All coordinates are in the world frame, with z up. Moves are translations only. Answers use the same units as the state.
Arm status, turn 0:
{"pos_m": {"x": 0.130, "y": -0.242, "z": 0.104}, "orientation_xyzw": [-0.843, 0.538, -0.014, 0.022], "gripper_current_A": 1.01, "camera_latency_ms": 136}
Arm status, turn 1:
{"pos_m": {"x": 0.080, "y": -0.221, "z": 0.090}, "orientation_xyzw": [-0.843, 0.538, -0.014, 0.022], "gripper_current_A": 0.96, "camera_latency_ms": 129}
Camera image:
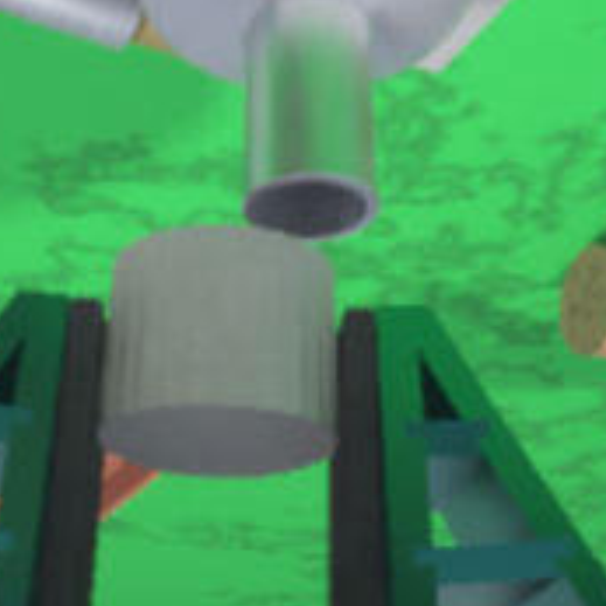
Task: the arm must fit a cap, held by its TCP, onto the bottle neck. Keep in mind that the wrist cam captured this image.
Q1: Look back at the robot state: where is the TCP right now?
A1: {"x": 0.080, "y": -0.221, "z": 0.090}

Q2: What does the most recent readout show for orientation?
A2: [-0.843, 0.538, -0.014, 0.022]

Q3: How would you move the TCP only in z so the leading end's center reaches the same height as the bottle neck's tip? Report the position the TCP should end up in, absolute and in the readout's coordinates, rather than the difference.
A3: {"x": 0.080, "y": -0.221, "z": 0.086}
